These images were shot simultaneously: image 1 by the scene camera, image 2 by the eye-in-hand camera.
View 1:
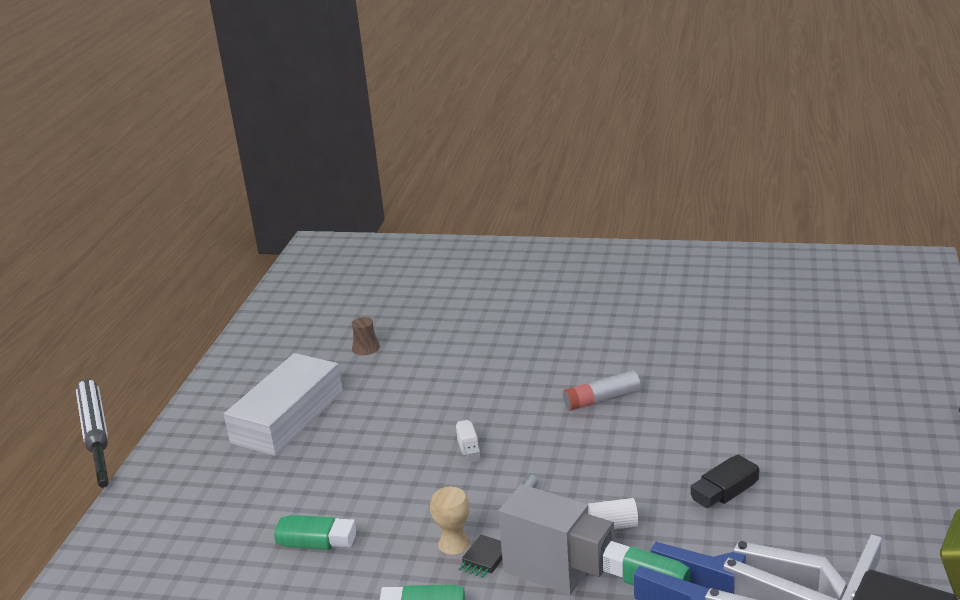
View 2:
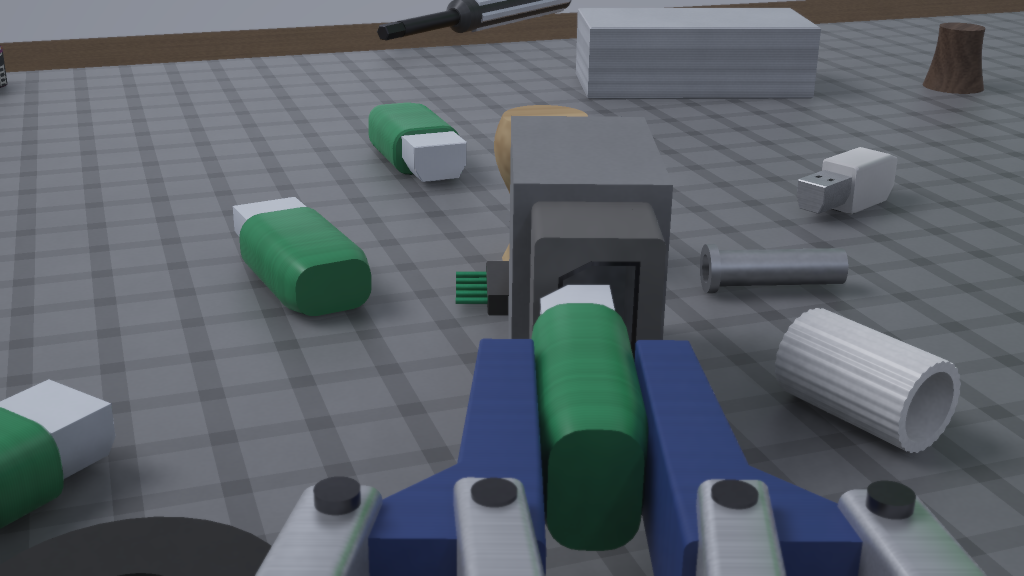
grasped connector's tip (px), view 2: (573, 330)
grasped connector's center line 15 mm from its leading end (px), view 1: (633, 566)

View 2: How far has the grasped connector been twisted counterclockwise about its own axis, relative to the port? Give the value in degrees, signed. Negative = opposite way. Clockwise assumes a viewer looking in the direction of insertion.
0

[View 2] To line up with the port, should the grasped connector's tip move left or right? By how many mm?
right, 4 mm

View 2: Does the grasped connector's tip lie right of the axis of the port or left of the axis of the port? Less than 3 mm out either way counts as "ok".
left
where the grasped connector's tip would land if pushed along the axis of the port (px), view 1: (603, 556)
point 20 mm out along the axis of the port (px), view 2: (608, 375)
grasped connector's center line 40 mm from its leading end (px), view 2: (592, 474)
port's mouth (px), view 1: (606, 549)
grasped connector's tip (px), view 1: (607, 557)
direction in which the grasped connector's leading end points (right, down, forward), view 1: [-0.85, -0.19, 0.48]
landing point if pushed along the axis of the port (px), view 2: (572, 324)

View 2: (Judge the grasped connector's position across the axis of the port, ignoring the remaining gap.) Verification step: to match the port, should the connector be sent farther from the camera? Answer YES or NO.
NO

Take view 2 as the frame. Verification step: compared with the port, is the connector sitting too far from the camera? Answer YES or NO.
YES
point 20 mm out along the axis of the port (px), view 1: (642, 560)
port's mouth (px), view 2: (597, 313)
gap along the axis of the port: 2 mm

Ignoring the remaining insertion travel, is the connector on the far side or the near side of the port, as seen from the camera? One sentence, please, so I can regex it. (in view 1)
It is on the near side.

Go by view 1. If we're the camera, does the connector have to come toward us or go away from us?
away from us
